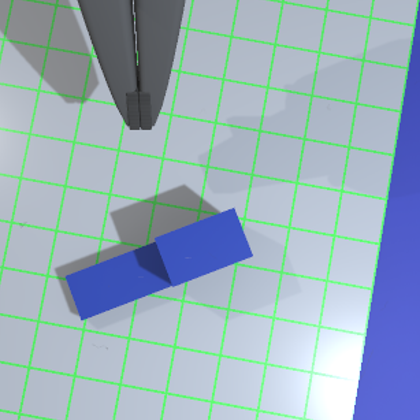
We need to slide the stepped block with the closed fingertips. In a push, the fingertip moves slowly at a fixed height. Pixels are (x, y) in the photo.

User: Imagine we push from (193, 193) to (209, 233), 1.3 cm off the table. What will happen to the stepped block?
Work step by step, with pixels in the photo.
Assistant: In the photo, it goes mostly down.
The center of mass is at (178, 257).
The push's line passes right of the center of mass.
Pushing down, right of the center of mass, turns it clockwise.
Answer: It slides, and turns clockwise by about 15° (seen from above).
